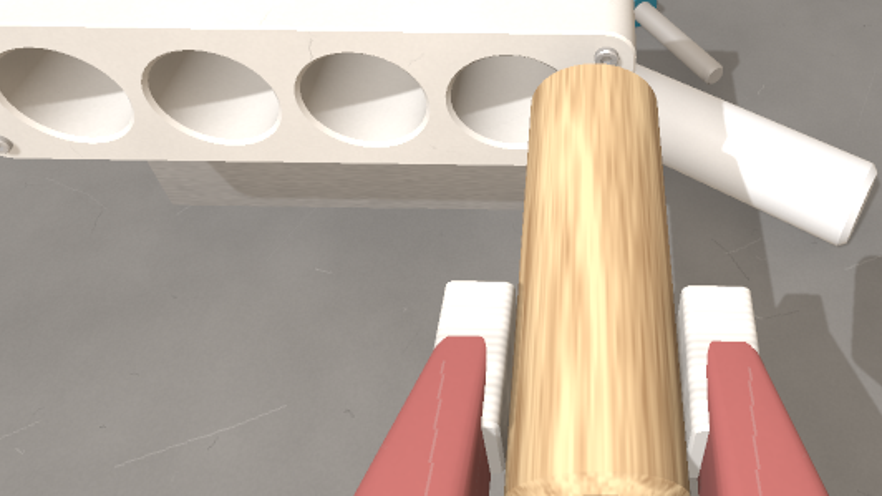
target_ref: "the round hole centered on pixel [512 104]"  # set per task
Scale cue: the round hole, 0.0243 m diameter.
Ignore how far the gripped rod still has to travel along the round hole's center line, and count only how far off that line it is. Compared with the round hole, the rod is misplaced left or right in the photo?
Right

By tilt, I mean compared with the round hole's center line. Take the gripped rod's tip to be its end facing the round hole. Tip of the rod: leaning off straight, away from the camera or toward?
Toward

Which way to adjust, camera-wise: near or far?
Far.

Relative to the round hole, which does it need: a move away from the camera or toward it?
away
